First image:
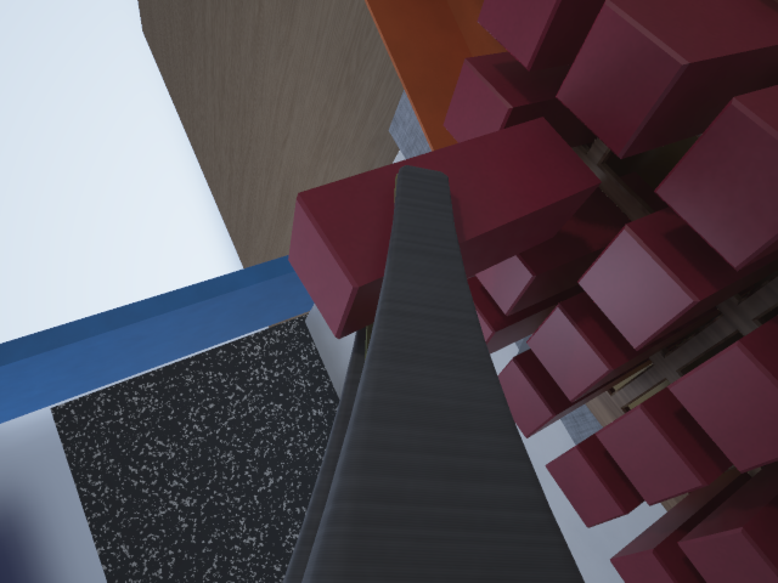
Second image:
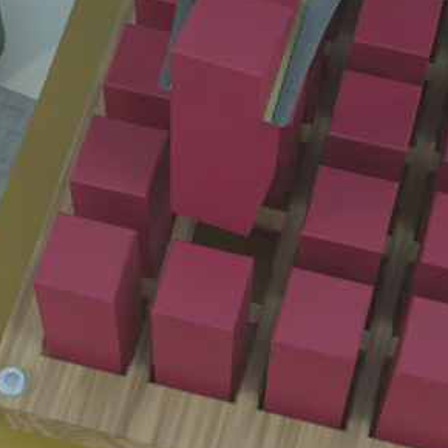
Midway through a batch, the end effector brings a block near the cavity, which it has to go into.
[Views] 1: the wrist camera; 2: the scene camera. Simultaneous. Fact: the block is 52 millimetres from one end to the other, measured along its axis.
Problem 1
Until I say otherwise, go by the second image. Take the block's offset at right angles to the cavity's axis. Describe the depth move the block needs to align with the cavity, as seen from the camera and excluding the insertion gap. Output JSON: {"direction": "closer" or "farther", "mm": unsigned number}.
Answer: {"direction": "farther", "mm": 1.7}
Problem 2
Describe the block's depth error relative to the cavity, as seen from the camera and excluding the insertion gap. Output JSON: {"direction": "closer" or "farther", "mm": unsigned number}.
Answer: {"direction": "closer", "mm": 1.7}
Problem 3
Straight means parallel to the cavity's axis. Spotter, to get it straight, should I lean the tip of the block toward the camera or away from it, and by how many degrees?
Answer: Away from the camera, 4°
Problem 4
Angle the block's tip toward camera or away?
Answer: away
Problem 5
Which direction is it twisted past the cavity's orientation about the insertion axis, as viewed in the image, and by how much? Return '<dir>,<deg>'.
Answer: clockwise,6
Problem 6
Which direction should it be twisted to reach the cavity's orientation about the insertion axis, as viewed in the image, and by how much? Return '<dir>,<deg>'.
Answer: counterclockwise,6
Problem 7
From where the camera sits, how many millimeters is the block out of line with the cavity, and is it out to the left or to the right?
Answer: 2.0 mm, to the left
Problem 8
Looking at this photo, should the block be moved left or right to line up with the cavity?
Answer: It should be moved right.
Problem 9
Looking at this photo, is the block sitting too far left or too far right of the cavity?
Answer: It's sitting too far left.
